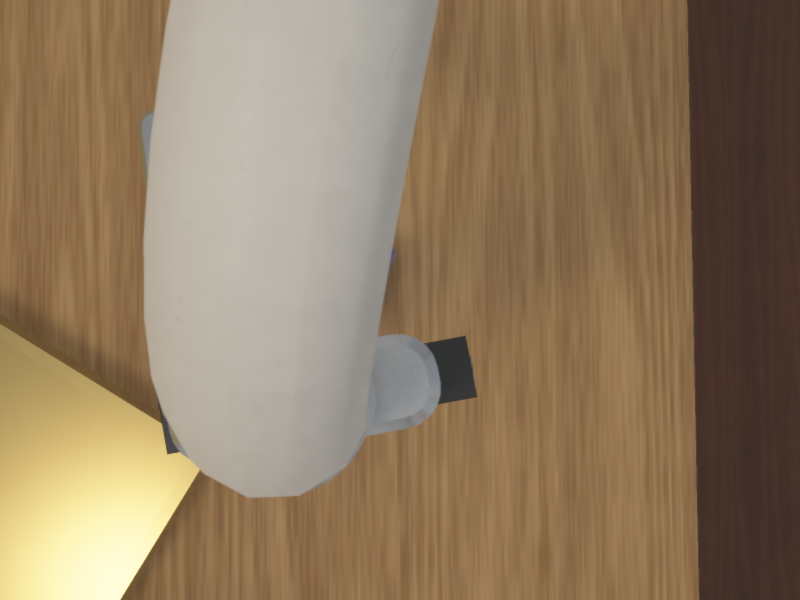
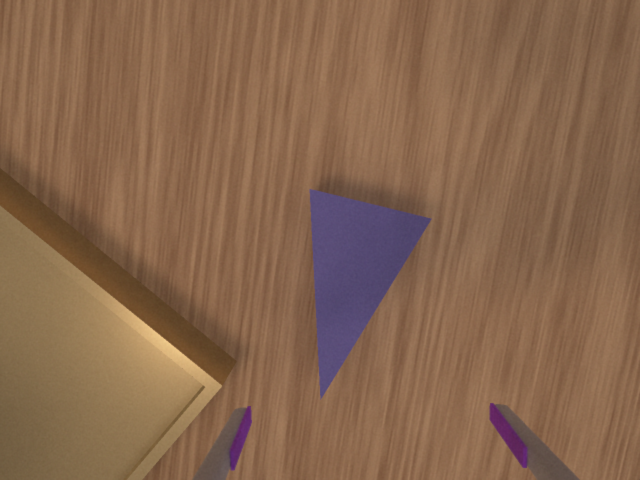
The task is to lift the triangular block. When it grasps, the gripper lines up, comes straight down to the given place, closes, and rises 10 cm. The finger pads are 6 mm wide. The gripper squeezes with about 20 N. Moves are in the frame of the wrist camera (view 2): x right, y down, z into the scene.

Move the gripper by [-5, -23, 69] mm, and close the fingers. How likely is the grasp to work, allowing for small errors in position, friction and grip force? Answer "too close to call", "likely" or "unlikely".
too close to call

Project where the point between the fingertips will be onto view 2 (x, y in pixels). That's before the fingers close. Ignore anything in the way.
[344, 311]

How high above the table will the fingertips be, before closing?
29 mm

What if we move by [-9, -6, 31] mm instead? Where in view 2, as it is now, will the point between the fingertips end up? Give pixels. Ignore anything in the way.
[339, 367]

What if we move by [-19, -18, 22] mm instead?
[316, 346]

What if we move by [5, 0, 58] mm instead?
[366, 363]

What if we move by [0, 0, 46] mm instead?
[357, 371]
